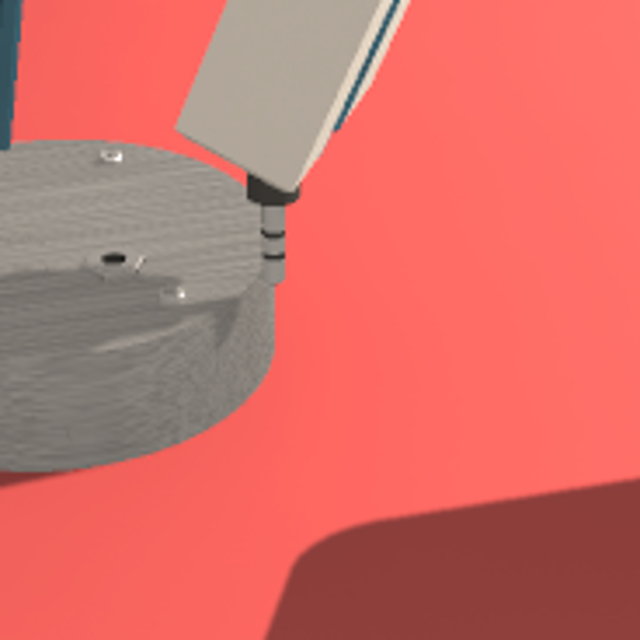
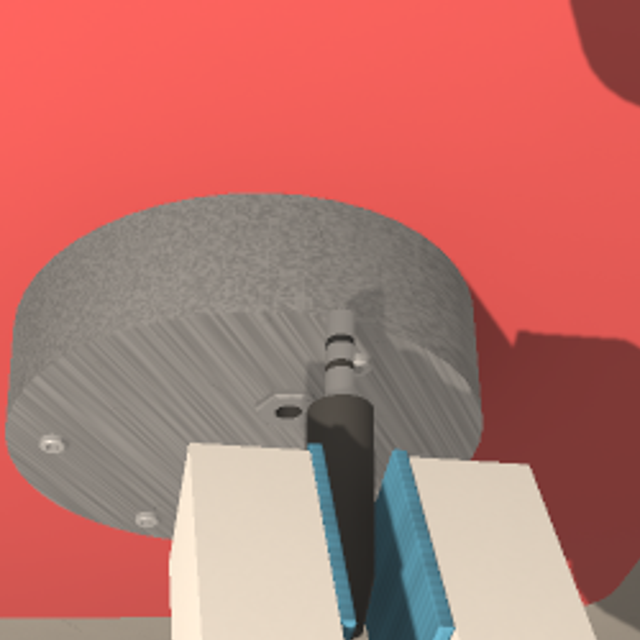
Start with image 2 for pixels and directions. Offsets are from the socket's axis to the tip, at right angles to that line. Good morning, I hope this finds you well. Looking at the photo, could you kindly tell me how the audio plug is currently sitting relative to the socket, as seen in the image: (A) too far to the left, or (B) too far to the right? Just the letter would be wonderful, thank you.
B

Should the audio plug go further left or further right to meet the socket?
left

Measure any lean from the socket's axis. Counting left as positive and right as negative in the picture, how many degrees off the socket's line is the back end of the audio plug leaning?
2°

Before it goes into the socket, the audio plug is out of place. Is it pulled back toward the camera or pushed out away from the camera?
Pulled back

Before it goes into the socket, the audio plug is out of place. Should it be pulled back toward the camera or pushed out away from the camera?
Pushed out
